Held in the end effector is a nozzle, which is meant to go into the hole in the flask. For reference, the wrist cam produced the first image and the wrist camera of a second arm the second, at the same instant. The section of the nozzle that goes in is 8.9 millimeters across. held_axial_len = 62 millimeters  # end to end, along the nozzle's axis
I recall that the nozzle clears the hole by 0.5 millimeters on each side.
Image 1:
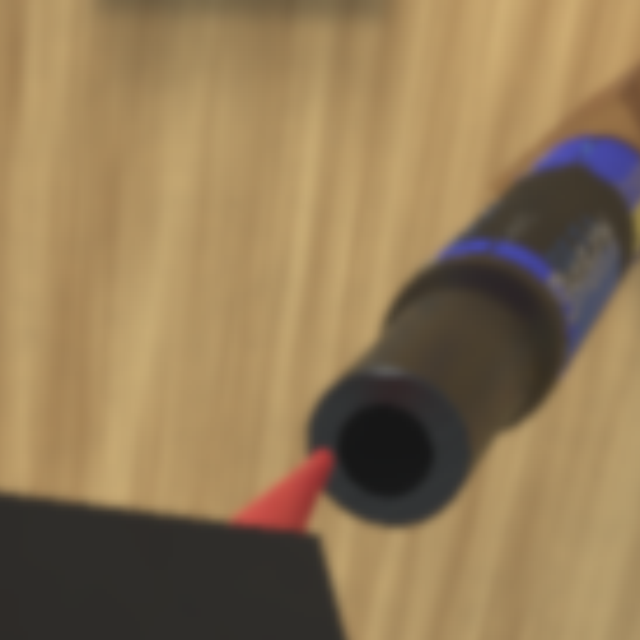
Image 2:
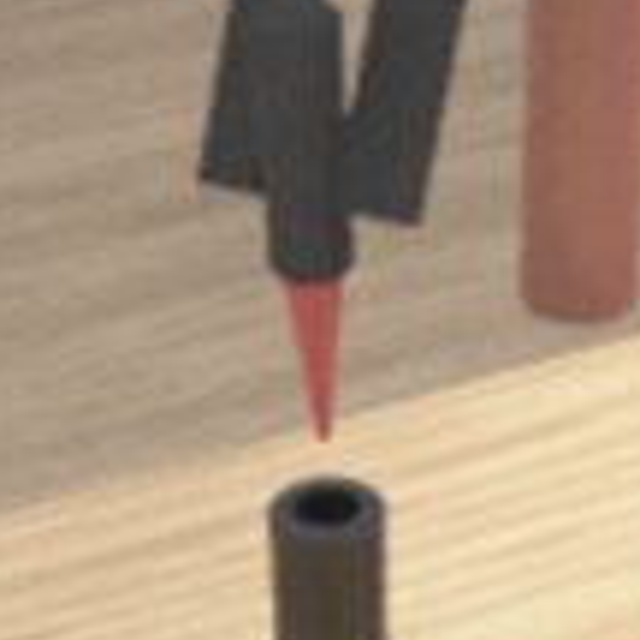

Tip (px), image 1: [323, 459]
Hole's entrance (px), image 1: [384, 451]
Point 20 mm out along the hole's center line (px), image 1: [317, 532]
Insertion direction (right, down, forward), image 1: [0.42, -0.46, 0.78]
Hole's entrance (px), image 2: [326, 507]
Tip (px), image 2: [323, 439]
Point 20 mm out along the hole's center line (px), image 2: [322, 380]
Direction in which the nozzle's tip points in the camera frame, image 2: [0.09, 0.75, 0.65]
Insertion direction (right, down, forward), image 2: [0.06, 0.78, 0.62]
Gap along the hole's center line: 8.5 mm
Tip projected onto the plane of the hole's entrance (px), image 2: [325, 491]
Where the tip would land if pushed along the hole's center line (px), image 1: [351, 428]

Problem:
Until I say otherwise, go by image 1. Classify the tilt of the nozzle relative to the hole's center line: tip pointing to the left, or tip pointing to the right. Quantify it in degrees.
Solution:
Left, 2 degrees

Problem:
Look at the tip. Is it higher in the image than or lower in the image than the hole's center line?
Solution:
Higher

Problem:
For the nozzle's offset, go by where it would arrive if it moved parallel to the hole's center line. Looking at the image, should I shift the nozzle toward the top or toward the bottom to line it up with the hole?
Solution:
Shift it toward the bottom of the image.

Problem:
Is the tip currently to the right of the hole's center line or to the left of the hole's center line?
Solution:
Left

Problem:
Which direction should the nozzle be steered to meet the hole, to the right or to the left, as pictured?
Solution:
It should be steered to the right.

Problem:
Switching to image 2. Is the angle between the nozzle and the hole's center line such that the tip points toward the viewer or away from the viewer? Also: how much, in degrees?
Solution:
Away, 3 degrees

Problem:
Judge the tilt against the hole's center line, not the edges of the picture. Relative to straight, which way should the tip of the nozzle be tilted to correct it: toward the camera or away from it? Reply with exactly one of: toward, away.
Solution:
toward
